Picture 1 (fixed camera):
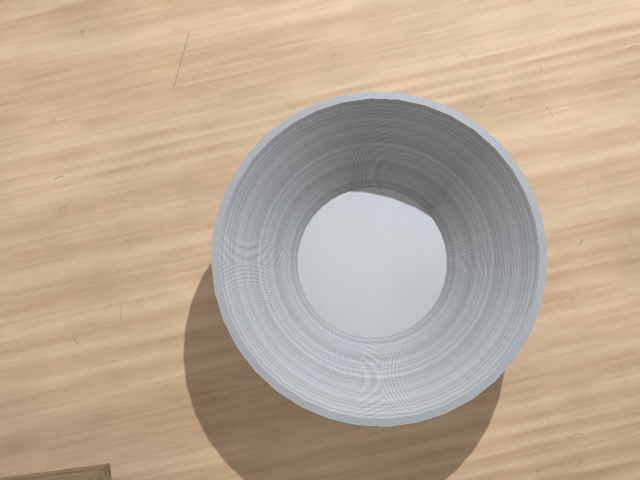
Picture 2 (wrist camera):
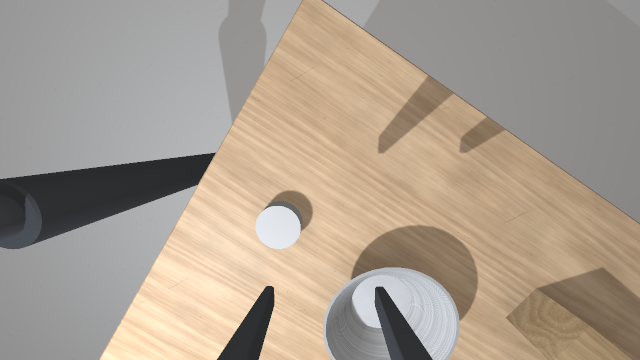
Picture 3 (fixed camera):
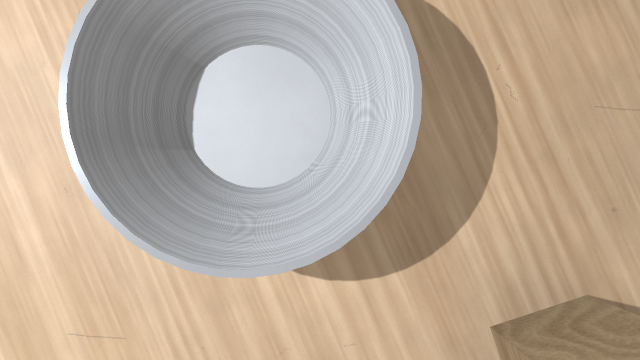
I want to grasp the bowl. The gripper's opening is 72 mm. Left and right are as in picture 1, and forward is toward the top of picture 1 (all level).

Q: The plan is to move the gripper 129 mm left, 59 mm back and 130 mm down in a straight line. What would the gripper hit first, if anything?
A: The bowl
